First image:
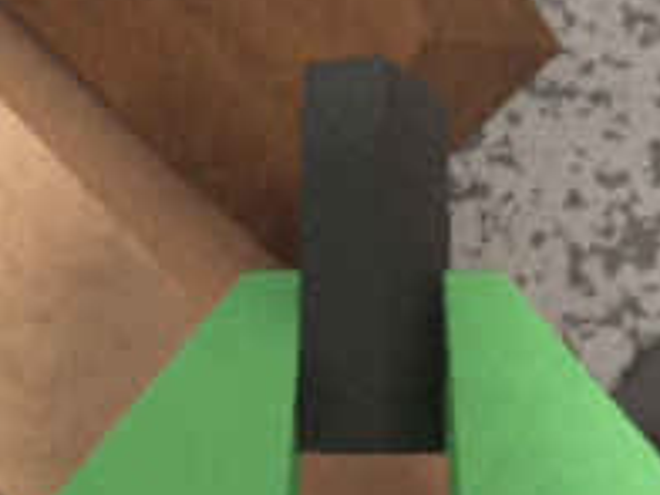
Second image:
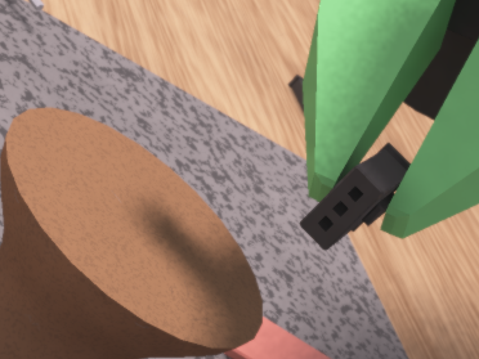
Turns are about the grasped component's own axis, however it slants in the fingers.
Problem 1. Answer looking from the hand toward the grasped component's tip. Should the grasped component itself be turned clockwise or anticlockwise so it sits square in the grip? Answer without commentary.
clockwise

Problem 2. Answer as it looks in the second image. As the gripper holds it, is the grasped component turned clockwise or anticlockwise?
clockwise

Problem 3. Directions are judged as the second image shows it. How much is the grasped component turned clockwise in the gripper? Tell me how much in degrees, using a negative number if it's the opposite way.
21.9
